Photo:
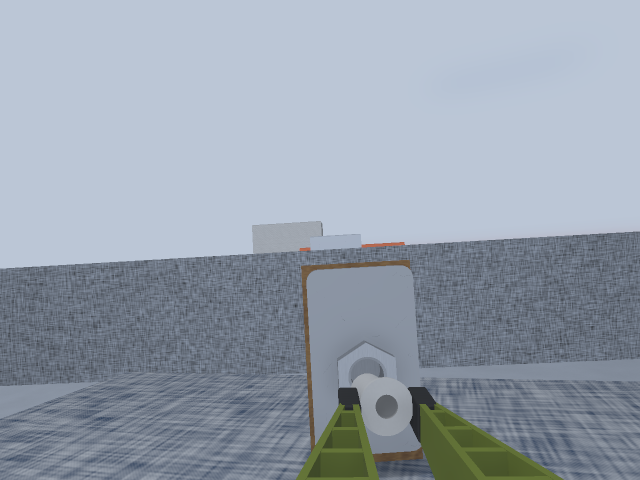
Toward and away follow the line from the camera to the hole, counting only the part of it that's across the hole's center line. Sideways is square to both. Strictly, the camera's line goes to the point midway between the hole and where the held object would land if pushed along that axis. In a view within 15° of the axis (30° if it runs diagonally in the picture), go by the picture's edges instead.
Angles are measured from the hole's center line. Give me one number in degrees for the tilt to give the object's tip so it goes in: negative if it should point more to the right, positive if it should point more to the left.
-8°
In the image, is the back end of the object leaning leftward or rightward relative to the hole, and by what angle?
Rightward, 8°
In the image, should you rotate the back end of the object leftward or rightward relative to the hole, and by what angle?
Leftward, 8°
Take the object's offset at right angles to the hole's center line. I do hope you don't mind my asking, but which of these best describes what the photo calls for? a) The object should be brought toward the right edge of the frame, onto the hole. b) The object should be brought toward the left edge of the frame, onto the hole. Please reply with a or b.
a
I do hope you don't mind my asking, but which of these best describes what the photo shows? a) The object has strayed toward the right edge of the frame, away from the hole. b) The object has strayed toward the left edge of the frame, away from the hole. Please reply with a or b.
b
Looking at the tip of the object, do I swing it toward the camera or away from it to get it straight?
Toward
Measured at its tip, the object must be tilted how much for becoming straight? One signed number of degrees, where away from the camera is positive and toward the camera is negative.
-3°
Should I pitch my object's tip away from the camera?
No.
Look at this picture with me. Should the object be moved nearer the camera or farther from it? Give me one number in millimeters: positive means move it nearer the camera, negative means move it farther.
-3.9 mm
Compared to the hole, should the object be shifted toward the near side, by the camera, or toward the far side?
Toward the far side, 3.9 mm.
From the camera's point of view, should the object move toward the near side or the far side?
Toward the far side.
